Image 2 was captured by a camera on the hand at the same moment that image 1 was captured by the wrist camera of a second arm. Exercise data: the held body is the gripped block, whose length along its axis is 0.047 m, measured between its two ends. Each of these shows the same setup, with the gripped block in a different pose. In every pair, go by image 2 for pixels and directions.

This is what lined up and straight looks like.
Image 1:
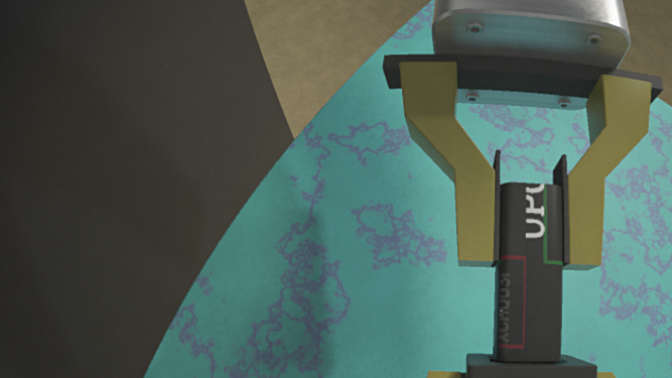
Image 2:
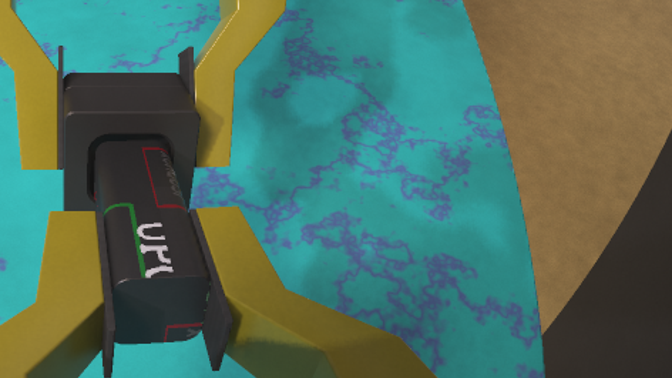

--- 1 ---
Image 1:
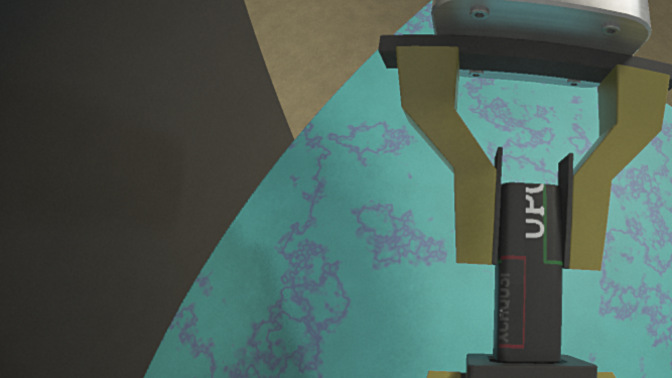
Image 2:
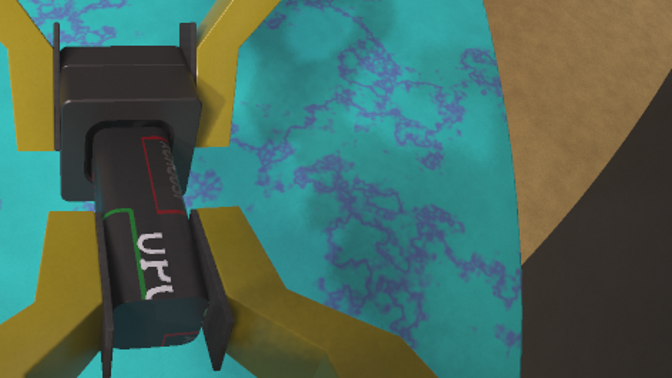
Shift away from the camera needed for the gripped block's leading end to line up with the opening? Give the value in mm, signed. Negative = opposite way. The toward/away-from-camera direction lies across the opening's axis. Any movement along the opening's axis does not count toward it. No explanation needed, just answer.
0
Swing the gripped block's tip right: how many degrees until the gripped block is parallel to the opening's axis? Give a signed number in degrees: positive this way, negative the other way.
0
